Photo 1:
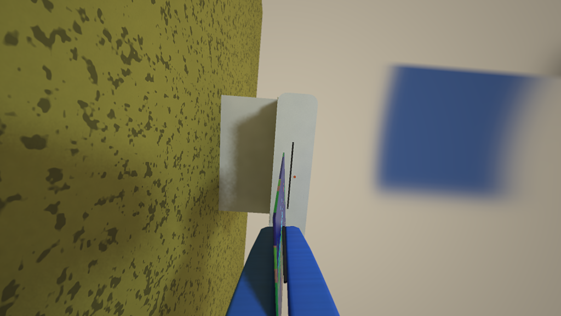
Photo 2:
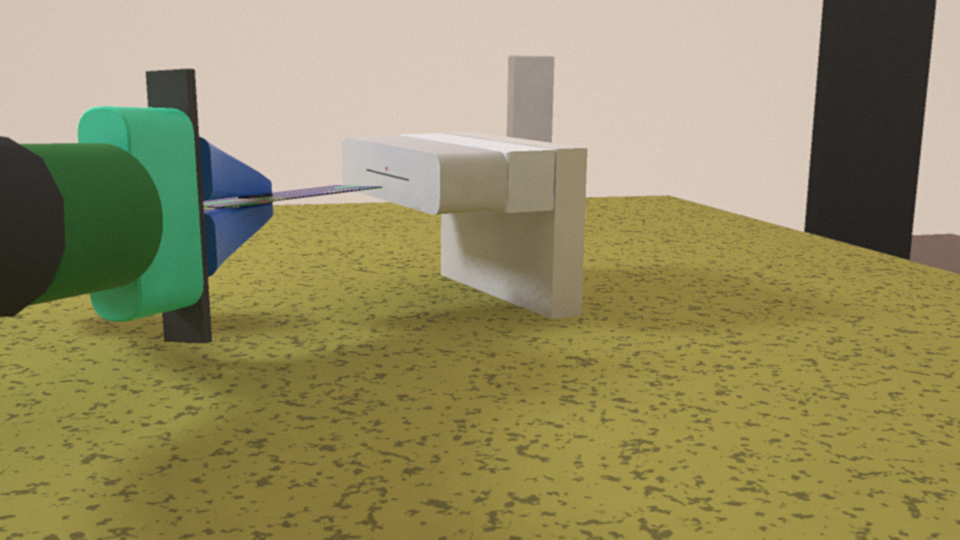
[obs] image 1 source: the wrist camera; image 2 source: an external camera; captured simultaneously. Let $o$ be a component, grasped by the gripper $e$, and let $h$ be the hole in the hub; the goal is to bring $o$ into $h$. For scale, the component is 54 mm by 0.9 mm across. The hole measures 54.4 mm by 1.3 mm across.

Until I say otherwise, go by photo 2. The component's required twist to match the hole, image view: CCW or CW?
CW

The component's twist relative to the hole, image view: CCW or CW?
CCW

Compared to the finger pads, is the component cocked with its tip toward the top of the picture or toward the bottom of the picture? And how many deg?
3.5 degrees up

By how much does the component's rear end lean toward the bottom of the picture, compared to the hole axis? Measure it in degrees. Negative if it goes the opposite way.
3.7

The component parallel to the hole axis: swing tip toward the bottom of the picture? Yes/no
yes

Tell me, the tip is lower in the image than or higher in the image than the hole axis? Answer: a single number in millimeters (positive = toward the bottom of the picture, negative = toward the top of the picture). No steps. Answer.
5.4

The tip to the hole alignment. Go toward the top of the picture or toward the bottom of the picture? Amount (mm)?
5.4 mm up

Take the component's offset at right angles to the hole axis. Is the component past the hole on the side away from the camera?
No

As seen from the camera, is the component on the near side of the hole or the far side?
near

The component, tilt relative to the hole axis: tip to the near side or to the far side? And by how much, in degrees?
4.6 degrees to the far side

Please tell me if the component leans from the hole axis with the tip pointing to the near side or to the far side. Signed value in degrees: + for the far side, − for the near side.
4.6
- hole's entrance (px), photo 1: (290, 176)
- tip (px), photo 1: (284, 189)
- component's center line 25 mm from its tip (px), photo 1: (283, 206)
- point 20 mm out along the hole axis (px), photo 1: (291, 183)
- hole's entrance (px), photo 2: (386, 174)
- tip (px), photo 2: (357, 186)
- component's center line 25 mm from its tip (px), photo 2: (314, 191)
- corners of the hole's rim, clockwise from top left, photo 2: (367, 168), (408, 178), (408, 181), (367, 171)
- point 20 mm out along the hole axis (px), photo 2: (352, 176)
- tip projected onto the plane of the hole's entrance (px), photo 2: (390, 184)
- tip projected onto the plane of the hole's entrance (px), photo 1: (283, 182)
